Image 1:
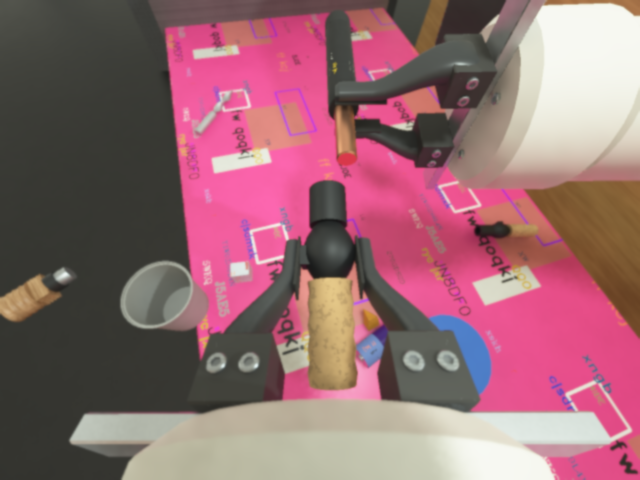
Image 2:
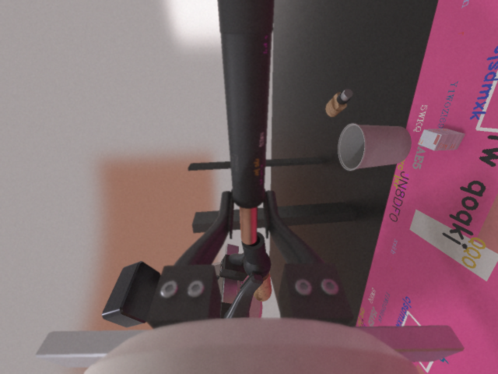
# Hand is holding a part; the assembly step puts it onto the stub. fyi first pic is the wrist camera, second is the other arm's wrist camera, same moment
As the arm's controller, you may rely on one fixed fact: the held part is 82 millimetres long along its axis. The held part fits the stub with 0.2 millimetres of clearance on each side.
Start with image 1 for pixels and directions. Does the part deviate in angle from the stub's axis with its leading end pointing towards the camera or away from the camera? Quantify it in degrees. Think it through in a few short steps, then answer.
Leading end at (327, 189)
50 mm back along its center line: (330, 297)
If it were straight, that would be at (330, 295)
The difference has a component of 3.4 px away from the camera
At about 0.58 px/mm, that's 3.4 / 0.58 = 5.9 mm
Its back end leans asin(5.9 / 50) = 7° that way, so its leading end points towards the camera
Answer: towards, 7 degrees
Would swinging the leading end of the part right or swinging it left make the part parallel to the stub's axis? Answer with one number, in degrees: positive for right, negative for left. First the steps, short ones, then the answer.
Leading end at (327, 189)
50 mm back along its center line: (330, 297)
If it were straight, that would be at (330, 295)
The difference has a component of 0.6 px left
At about 2.51 px/mm, that's 0.6 / 2.51 = 0.2 mm
Its back end leans asin(0.2 / 50) = 0° that way
Answer: 0
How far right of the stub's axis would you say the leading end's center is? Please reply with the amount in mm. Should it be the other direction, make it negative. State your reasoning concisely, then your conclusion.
Leading end at (327, 189), stub at (346, 159)
Gap along the axis ≈ 14.9 mm
Pushed straight on, it lands at (326, 164)
Its miss has a component of 20.6 px left
Scale that way ≈ 2.06 px/mm
Offset = 20.6 / 2.06 = 10.0 mm
Answer: -10.0
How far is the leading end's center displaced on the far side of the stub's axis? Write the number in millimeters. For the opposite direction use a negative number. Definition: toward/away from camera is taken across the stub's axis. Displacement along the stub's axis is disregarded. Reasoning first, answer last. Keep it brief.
Image 1: leading end at (327, 189), stub at (346, 159)
Image 2: leading end at (252, 240), stub at (249, 238)
Let g be the gap along the axis, d the offset away from image 1's camera, and s the offset to the right in image 1
s ≈ -10.0 mm
In image 1 it looks 12.3 mm out along the axis: 0.75 g + 0.67 d + 0.03 s = 12.3
In image 2 it looks 2.8 mm across the axis (right is positive): 1.0 d - 0.05 s = 2.8
Solving: g = 14.7 mm, d = 2.3 mm
Answer: 2.3
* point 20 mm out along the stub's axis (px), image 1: (349, 194)
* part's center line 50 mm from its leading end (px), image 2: (259, 275)
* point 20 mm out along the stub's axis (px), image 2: (249, 256)
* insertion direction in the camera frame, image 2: [-0.01, -0.78, -0.62]
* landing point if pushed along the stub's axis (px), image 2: (253, 226)
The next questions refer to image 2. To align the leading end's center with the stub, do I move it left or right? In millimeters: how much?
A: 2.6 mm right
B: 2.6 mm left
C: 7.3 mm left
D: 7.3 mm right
B
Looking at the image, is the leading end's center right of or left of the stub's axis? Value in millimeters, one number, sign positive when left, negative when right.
-2.6
